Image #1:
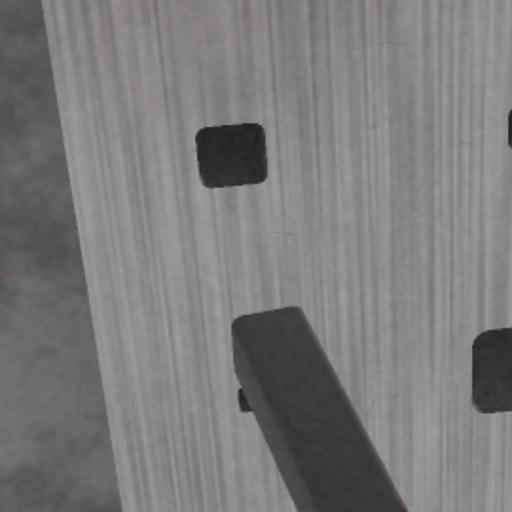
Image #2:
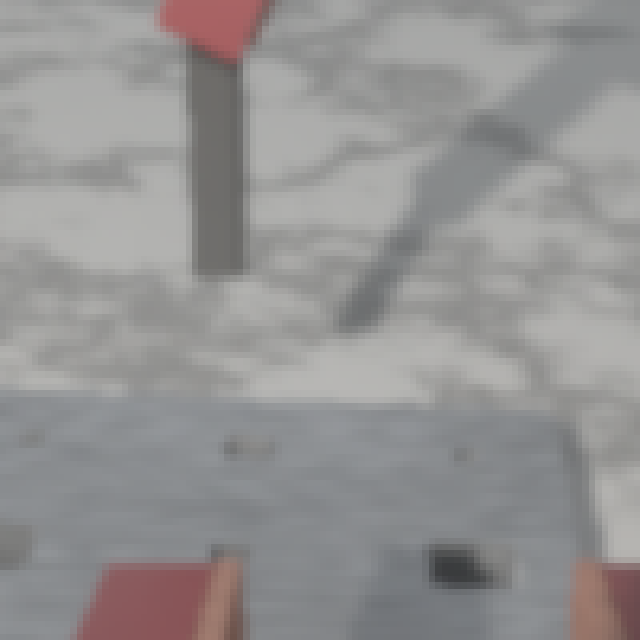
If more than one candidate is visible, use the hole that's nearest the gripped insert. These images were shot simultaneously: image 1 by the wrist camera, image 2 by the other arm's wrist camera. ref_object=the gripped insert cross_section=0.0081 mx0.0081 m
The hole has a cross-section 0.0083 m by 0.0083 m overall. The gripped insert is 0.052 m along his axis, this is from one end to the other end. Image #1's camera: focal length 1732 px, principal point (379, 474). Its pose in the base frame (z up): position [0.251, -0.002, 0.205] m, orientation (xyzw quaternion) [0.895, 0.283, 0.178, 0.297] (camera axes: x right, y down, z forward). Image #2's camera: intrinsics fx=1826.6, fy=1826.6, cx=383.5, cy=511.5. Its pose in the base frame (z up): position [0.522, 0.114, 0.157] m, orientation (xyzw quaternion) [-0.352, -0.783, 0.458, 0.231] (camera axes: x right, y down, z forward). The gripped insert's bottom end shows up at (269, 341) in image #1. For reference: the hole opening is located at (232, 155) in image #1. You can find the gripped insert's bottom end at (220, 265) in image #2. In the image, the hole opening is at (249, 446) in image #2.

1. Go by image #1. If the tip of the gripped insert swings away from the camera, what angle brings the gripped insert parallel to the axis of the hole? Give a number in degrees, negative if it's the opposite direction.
1
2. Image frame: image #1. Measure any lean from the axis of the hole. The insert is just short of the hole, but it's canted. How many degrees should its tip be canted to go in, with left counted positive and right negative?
-10°
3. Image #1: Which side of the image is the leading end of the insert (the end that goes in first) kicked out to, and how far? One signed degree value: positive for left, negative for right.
10°
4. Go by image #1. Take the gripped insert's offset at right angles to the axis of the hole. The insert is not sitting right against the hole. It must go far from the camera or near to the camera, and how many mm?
Near to the camera, by 5 mm.
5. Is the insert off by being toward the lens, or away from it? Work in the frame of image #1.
Away from the lens, 5 mm.
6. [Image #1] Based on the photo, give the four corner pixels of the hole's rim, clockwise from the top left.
(194, 128), (264, 121), (268, 182), (200, 189)
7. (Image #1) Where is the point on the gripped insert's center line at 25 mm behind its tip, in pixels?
(338, 484)
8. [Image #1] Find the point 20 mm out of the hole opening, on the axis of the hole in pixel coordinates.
(247, 244)
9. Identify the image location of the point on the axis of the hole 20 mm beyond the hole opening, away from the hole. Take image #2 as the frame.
(249, 336)
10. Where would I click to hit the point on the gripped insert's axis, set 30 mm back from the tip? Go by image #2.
(215, 90)
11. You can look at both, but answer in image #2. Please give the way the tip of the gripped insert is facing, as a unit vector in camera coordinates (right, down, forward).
[-0.03, 0.79, 0.61]
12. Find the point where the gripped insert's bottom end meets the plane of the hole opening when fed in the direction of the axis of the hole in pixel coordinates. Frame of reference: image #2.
(221, 447)
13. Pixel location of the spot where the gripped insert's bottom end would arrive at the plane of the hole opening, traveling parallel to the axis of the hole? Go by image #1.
(241, 189)
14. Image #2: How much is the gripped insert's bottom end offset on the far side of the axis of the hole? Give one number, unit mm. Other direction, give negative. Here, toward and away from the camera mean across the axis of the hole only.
0
